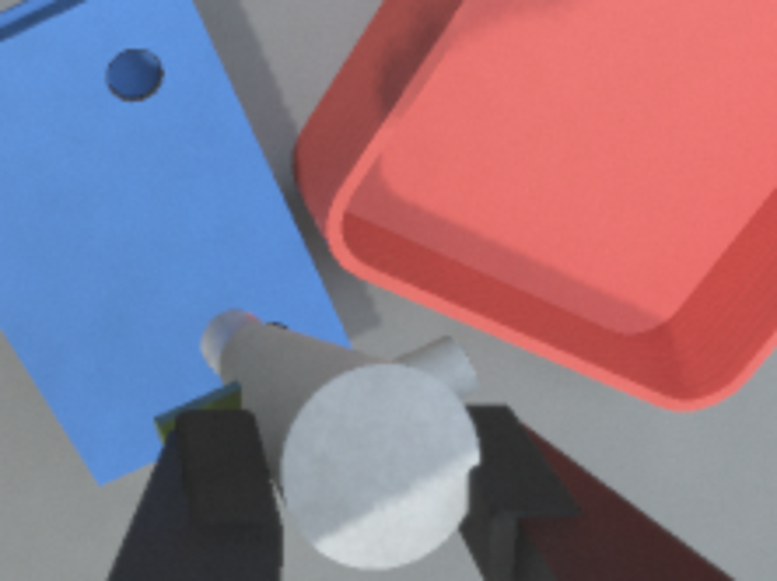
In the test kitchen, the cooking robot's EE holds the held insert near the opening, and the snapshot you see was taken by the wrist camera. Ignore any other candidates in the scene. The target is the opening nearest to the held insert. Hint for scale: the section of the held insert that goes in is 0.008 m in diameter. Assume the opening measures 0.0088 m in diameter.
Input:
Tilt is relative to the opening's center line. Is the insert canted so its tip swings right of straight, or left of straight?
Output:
Left

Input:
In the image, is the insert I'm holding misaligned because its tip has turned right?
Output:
No

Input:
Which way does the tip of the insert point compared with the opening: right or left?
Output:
Left

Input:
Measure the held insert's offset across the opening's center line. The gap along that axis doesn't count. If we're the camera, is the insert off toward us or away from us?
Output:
away from us

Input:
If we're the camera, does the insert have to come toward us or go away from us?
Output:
toward us

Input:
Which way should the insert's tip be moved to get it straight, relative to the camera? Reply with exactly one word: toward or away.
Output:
toward

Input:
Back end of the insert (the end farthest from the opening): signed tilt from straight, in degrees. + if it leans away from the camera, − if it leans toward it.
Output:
-21°
